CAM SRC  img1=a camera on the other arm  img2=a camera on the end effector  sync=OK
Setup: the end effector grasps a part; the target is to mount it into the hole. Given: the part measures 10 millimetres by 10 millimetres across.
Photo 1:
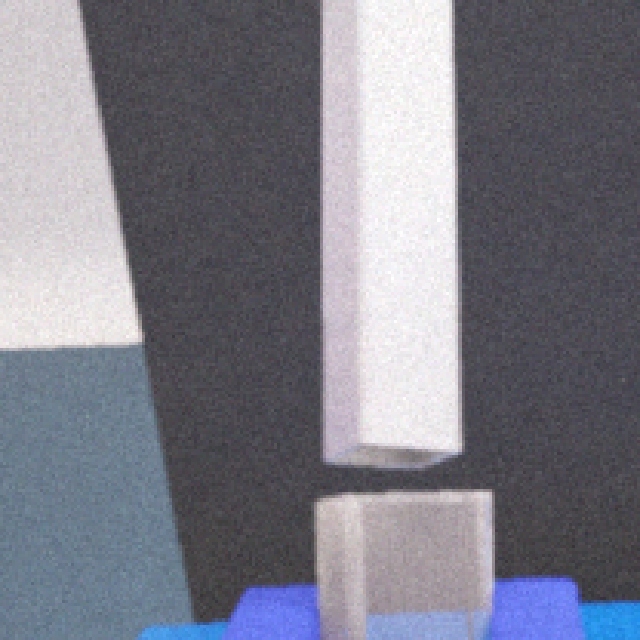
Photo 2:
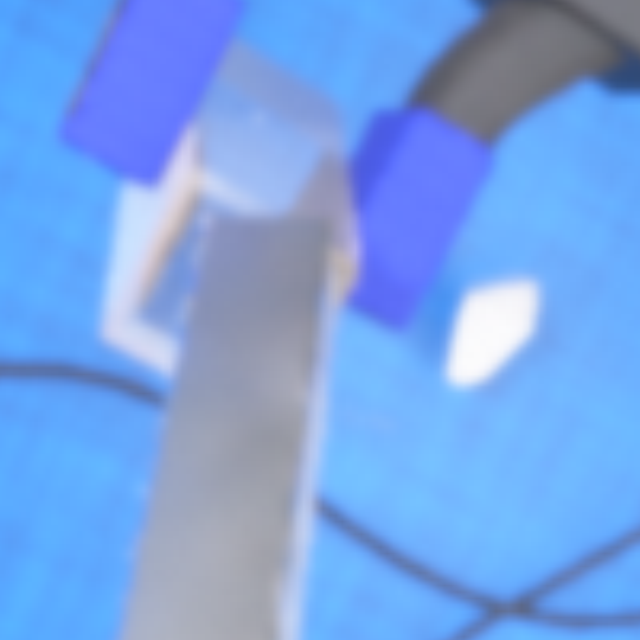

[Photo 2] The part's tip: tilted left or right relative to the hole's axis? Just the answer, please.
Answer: Right
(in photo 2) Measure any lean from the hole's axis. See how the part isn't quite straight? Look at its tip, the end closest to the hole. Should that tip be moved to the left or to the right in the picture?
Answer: Left
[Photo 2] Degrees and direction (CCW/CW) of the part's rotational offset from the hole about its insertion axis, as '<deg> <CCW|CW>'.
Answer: 31.5 CCW
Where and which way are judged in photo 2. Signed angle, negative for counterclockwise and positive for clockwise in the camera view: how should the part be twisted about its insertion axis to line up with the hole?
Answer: 31.5°
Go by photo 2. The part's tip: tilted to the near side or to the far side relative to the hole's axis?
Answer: Near side
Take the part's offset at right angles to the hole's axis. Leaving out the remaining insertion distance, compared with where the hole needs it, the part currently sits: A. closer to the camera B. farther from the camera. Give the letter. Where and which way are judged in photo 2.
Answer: A
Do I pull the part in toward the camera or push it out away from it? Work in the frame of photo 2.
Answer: Push it out away from the camera, 3.7 mm.
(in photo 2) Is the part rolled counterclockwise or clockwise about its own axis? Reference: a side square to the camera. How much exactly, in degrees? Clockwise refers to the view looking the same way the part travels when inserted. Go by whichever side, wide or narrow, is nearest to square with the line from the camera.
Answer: Counterclockwise, 10.5 degrees
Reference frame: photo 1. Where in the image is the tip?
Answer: [391, 456]
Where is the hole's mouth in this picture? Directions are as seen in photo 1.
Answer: [409, 497]
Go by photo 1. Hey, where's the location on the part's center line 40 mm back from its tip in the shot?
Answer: [387, 57]
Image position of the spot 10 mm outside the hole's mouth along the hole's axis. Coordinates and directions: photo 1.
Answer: [405, 395]
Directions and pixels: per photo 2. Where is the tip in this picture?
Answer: [270, 275]
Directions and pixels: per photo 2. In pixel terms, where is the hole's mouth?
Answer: [230, 300]
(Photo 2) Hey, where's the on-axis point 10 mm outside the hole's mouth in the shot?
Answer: [228, 351]
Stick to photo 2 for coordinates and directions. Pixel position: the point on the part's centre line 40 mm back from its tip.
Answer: [216, 603]
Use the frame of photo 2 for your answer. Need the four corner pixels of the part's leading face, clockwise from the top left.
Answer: [202, 213], [333, 216], [335, 334], [210, 330]
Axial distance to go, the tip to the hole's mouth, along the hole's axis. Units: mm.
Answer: 4.1 mm
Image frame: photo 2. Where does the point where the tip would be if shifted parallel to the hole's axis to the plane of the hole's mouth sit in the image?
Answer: [270, 255]
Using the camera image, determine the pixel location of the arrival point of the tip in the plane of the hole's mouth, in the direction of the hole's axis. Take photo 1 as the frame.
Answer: [393, 499]
